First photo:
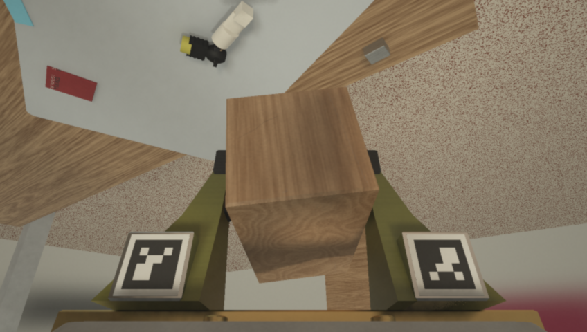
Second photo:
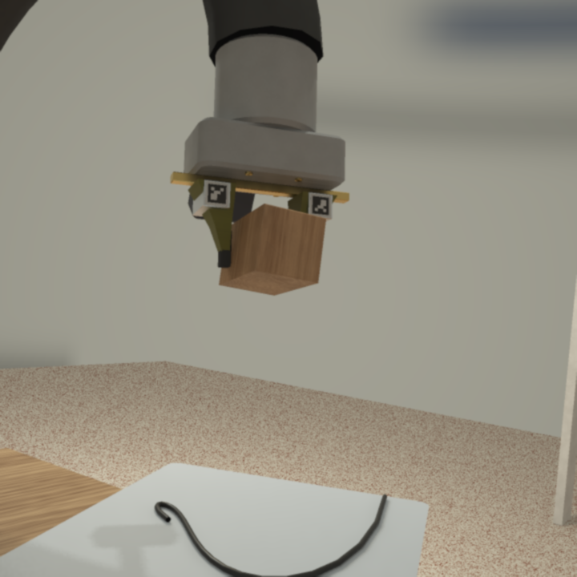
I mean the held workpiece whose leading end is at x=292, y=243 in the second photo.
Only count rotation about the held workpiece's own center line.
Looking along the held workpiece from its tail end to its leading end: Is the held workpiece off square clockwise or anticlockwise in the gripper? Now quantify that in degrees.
Anticlockwise, 7°
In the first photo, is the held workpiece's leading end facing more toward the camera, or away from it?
Away
